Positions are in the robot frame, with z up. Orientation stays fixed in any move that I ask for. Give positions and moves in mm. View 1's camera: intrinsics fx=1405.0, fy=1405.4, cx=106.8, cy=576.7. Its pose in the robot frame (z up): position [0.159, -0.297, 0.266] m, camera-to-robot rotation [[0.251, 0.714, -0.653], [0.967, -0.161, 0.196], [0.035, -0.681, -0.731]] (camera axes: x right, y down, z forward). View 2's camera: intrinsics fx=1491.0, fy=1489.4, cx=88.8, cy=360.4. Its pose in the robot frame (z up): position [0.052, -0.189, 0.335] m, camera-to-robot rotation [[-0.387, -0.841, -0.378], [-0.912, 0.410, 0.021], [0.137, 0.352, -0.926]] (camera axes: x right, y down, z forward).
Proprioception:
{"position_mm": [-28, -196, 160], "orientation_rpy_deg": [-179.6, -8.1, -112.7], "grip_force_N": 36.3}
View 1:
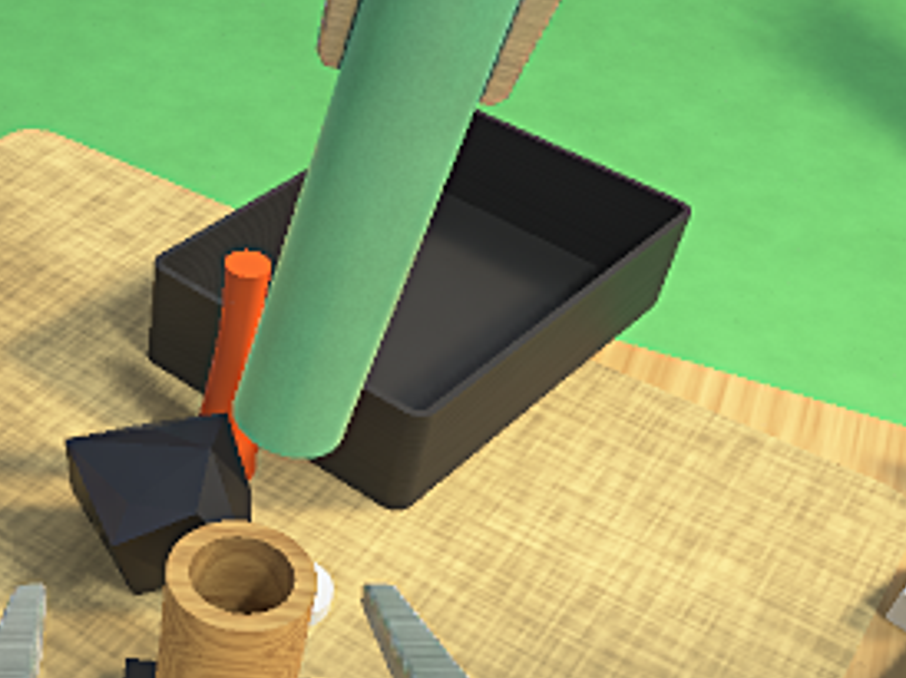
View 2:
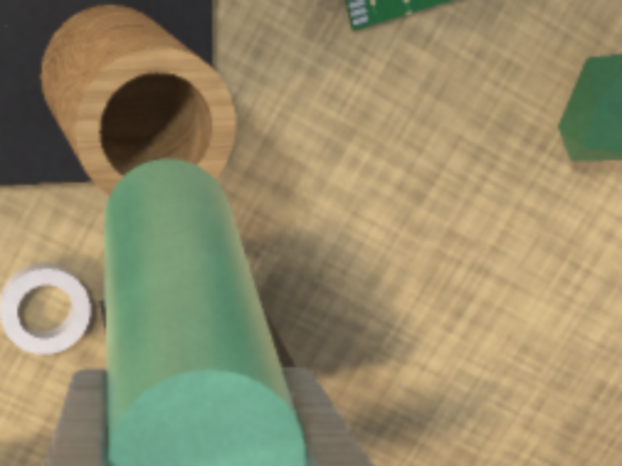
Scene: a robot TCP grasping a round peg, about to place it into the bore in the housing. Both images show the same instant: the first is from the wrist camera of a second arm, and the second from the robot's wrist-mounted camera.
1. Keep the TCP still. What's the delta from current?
[0, 0, 0]
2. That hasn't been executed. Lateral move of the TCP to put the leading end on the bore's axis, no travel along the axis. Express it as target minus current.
[6, -7, 0]
